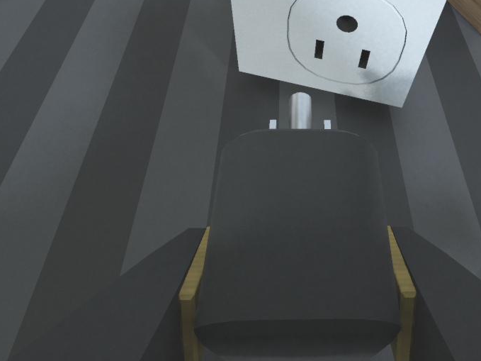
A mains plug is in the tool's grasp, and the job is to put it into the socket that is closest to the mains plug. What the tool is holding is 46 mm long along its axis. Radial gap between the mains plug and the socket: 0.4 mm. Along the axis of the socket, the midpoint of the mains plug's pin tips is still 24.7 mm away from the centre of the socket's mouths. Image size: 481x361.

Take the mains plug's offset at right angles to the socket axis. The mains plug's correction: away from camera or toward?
Toward the camera.

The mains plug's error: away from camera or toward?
Away from the camera.

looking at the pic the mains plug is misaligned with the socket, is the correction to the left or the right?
to the right

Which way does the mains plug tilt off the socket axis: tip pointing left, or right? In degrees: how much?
14° left

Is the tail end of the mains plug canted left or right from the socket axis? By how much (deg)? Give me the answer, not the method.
14° right

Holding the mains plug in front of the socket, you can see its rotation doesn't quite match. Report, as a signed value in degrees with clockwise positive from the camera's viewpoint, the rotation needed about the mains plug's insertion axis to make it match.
+2 degrees

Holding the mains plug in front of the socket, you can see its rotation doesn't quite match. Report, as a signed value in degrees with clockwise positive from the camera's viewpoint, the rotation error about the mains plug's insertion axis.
-2 degrees

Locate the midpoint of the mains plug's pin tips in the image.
[300, 113]

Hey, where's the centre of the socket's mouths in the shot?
[343, 40]

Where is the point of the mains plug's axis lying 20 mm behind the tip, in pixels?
[299, 195]

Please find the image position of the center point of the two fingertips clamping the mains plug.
[299, 255]

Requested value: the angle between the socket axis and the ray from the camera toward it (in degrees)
43

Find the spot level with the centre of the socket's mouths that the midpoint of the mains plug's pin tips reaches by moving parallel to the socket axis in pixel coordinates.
[322, 42]
